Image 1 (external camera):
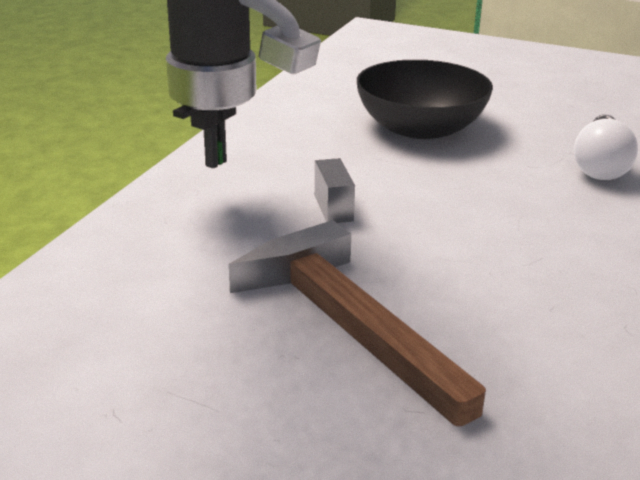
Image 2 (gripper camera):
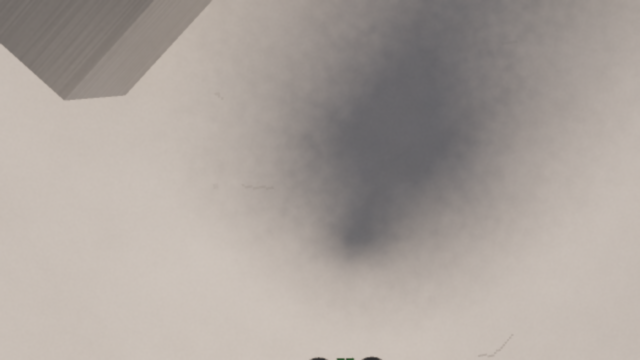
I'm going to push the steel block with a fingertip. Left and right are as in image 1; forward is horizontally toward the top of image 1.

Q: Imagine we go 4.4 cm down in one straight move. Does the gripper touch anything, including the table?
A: Yes
